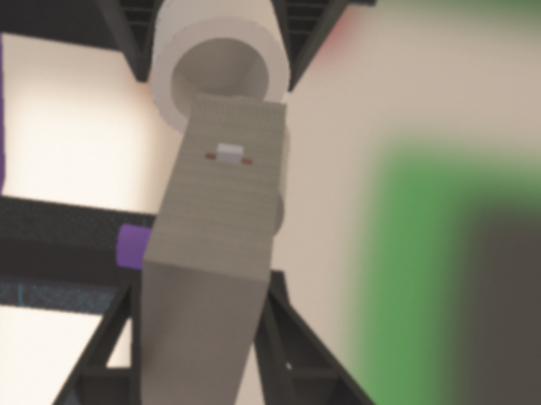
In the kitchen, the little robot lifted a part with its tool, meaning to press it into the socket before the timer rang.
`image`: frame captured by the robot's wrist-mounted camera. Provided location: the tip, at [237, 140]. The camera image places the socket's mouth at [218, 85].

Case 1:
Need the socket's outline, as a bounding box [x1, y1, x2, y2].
[170, 37, 268, 127]

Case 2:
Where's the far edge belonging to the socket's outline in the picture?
[223, 127]

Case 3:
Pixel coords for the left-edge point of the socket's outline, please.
[170, 93]

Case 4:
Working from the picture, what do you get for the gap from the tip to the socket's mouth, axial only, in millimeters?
27.6

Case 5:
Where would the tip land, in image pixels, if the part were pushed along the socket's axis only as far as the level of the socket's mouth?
[230, 82]

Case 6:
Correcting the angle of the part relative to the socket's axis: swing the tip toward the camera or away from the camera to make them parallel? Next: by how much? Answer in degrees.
3° toward

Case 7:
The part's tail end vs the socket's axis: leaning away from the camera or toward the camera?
Toward

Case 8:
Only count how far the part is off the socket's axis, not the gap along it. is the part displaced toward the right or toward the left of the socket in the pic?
toward the right

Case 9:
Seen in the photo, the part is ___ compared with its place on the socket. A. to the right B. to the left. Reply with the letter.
A

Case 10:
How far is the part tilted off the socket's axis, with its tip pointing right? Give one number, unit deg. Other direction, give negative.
10
